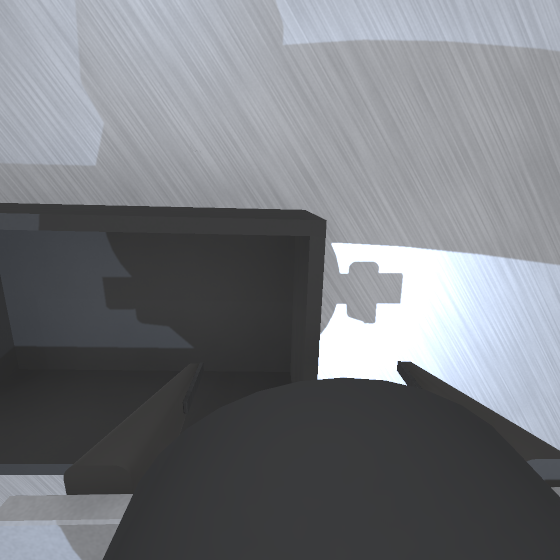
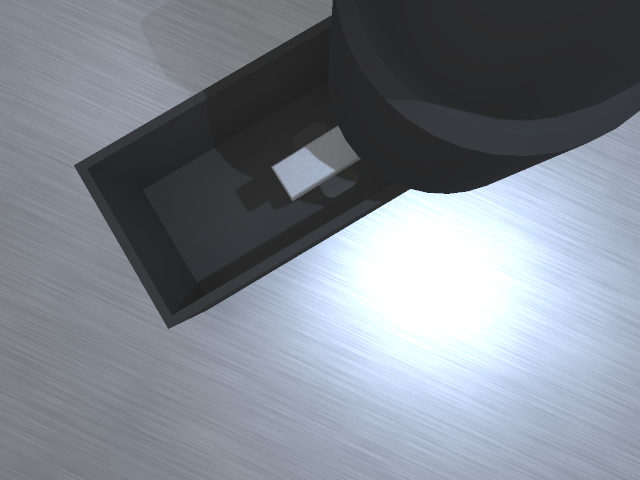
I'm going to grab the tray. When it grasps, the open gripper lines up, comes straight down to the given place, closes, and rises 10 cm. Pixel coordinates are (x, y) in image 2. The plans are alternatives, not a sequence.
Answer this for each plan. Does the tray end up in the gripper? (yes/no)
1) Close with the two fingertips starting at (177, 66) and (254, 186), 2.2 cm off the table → yes
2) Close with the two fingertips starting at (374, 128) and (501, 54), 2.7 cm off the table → yes
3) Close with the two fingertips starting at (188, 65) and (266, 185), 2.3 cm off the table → yes
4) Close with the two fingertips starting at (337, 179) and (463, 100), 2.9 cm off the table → yes
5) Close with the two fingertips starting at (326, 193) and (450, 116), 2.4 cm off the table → yes
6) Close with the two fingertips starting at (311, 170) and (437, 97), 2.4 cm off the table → yes
